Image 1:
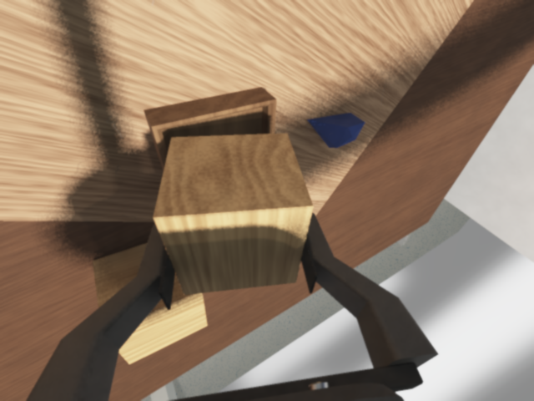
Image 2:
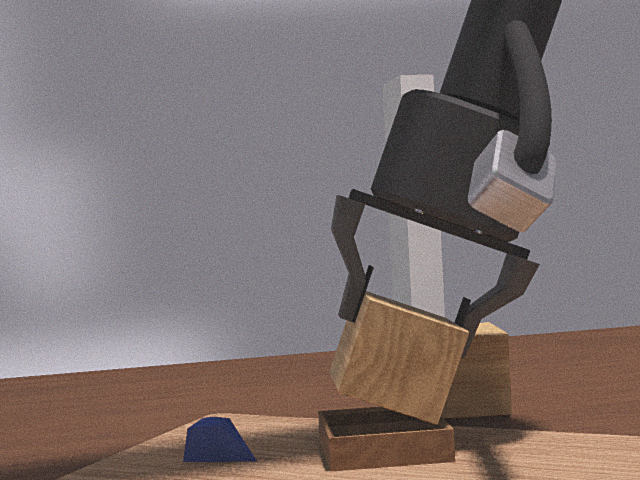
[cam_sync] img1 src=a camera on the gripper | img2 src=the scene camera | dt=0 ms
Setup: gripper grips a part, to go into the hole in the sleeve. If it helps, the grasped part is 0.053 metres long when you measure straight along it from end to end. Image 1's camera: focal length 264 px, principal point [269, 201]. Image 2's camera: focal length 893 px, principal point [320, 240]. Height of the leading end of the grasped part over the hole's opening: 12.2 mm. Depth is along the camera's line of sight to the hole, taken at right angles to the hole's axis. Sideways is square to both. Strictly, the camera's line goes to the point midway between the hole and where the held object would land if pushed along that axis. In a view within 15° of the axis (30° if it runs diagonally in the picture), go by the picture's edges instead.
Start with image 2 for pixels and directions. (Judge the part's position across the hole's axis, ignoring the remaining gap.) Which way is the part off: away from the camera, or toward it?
away
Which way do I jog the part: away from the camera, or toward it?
toward
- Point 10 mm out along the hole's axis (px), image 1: [232, 174]
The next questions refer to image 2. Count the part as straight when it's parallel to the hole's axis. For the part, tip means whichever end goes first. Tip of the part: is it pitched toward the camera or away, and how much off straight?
Toward, 2°
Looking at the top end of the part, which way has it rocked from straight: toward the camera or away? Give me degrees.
Away from the camera, 2°
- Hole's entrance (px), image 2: [381, 419]
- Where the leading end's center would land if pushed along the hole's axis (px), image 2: [381, 418]
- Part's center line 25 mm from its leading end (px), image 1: [236, 210]
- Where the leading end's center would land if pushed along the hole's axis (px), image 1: [225, 166]
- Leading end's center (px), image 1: [234, 178]
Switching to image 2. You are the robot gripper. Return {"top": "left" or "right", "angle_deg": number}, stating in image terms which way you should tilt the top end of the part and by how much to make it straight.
{"top": "left", "angle_deg": 22}
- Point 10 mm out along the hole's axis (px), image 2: [381, 401]
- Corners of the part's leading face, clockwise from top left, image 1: [171, 136], [287, 132], [279, 209], [191, 216]
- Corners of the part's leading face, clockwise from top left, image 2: [328, 372], [417, 401], [437, 425], [337, 392]
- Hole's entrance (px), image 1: [225, 164]
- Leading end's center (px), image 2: [380, 397]
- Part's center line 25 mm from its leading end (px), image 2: [394, 355]
